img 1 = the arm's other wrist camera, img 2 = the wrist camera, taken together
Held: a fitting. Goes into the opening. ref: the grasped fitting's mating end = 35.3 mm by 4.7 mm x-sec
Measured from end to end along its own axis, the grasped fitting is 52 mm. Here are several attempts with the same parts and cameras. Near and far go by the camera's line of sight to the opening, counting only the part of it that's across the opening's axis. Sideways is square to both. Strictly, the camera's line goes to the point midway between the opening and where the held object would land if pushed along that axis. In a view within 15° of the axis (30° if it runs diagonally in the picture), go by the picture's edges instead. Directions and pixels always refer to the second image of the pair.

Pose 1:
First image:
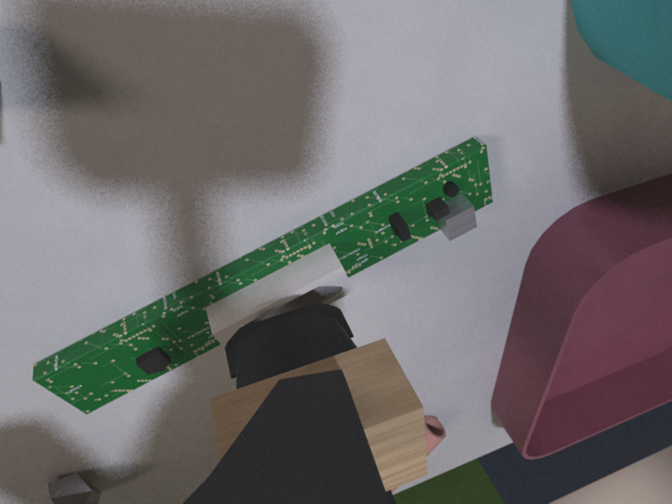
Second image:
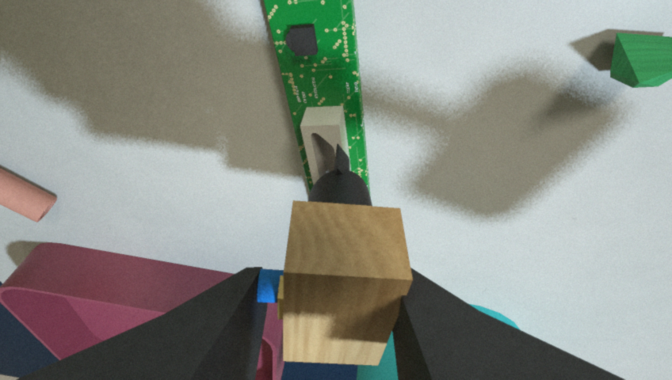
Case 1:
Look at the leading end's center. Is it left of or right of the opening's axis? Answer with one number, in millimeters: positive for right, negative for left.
3.9
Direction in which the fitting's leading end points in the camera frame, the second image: [0.01, -0.67, 0.74]

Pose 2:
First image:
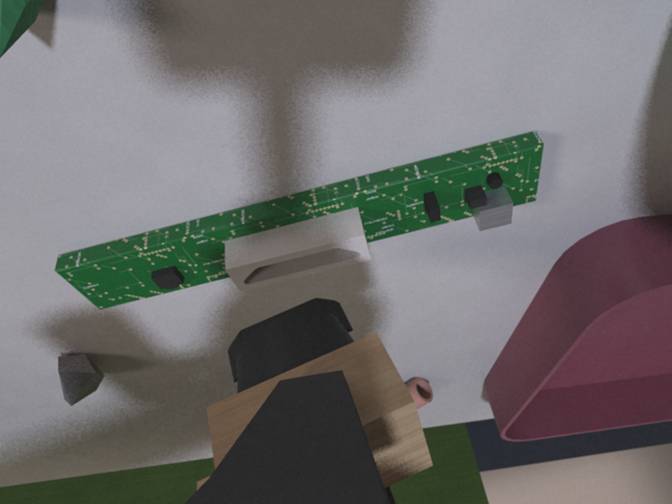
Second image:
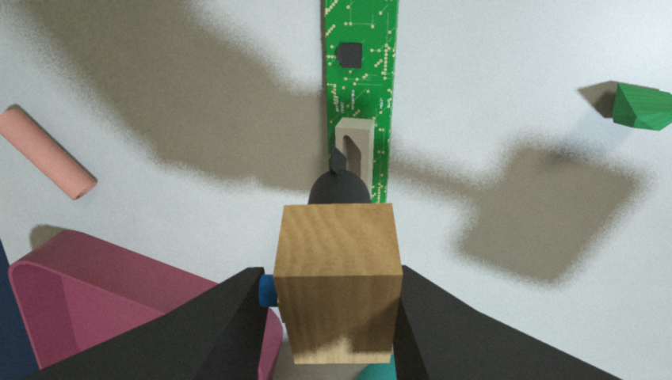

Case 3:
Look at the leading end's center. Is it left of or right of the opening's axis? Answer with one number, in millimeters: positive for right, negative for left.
-3.5
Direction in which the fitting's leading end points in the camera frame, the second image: [0.01, -0.67, 0.74]

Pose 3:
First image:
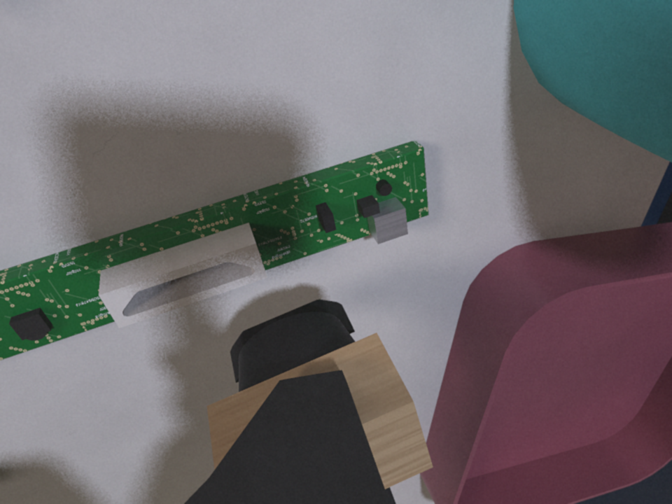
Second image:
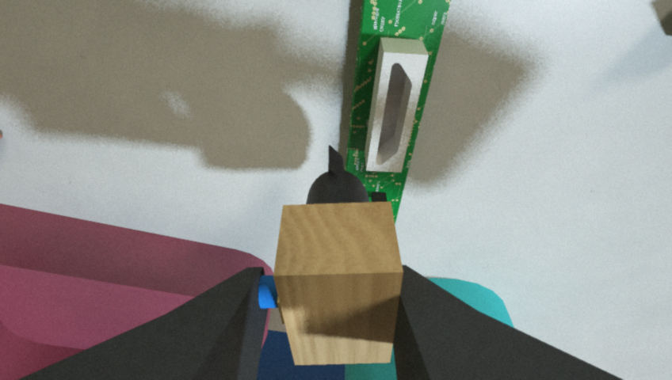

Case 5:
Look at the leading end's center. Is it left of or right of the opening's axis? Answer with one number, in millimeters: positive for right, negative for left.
-20.4
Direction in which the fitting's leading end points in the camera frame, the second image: [-0.01, -0.66, 0.75]
